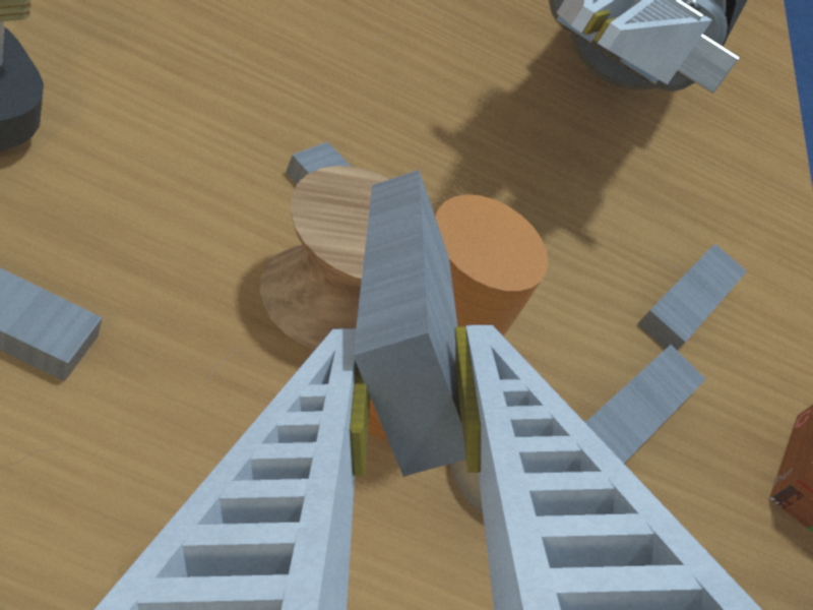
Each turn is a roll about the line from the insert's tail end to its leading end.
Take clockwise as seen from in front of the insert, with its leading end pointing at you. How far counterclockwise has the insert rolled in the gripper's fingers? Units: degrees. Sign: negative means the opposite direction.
-17
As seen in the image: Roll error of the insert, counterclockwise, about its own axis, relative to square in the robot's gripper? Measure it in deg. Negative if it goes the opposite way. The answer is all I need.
17
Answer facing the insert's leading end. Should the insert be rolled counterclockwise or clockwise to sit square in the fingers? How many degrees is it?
counterclockwise, 17°
